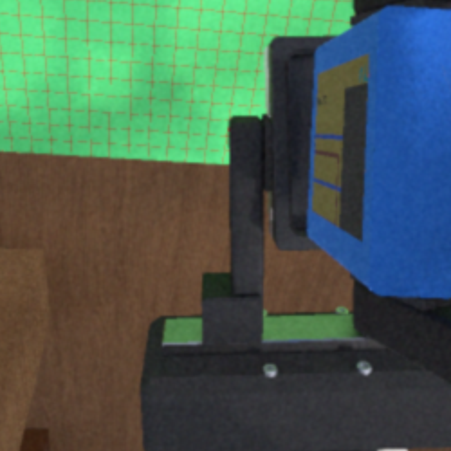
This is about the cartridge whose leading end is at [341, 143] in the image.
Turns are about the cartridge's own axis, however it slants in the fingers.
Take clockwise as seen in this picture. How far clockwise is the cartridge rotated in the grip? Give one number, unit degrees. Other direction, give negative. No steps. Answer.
3
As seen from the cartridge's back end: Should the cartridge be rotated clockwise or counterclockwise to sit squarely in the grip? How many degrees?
counterclockwise, 3 degrees
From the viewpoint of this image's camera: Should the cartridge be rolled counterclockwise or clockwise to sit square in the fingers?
counterclockwise
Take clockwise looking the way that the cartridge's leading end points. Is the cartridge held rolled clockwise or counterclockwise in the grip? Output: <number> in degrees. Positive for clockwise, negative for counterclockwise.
3
